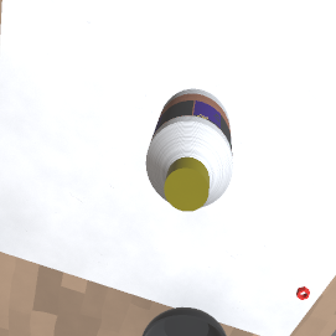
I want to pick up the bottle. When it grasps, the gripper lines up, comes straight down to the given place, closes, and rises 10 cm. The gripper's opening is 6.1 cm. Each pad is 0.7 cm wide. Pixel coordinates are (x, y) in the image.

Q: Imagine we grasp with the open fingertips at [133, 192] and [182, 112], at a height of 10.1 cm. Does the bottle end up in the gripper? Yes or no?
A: No
